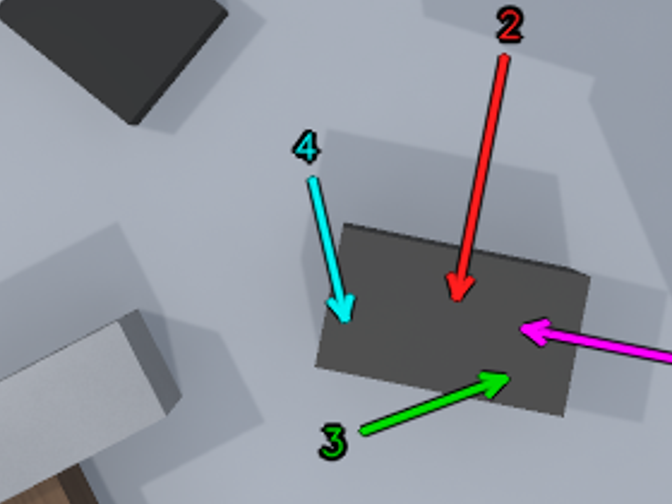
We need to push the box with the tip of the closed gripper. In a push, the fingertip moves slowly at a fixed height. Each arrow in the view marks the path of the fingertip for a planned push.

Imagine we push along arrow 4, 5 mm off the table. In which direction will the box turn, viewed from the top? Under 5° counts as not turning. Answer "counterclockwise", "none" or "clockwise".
counterclockwise
